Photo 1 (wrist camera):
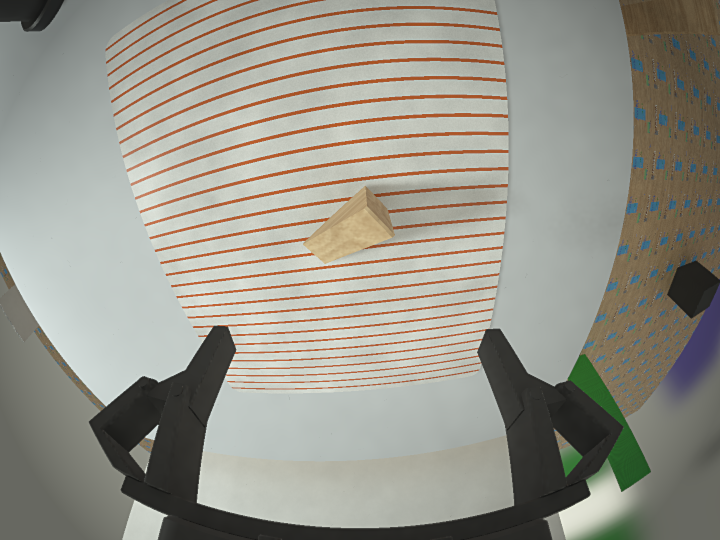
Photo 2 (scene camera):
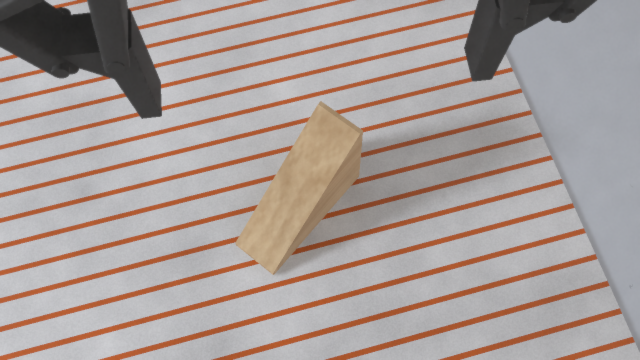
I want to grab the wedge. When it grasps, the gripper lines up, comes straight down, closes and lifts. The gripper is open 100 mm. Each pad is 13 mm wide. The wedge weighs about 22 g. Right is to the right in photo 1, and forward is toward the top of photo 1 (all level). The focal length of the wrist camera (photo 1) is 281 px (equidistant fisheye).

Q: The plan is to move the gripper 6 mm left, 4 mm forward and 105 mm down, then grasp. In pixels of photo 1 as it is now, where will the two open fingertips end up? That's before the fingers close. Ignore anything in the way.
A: (278, 228) and (421, 229)

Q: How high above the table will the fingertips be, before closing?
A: 10 mm

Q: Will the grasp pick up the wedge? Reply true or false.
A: true

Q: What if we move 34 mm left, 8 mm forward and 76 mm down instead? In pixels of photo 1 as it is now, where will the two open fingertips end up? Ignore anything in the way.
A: (225, 241) and (384, 241)

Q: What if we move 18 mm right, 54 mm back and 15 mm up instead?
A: (291, 438) and (488, 431)
